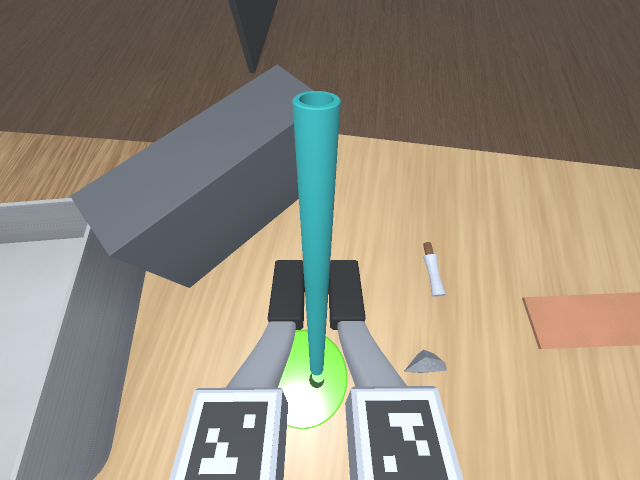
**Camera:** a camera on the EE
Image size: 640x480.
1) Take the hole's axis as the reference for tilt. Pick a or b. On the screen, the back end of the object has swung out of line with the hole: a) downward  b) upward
b

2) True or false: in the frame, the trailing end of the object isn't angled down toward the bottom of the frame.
True

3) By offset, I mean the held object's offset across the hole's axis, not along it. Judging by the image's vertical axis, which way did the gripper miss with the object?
Up

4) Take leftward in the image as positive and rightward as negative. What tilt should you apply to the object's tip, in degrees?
-2°

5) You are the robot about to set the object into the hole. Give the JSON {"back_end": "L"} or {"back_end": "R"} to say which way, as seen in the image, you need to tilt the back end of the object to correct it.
{"back_end": "L"}

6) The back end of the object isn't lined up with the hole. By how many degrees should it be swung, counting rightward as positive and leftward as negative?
-2°
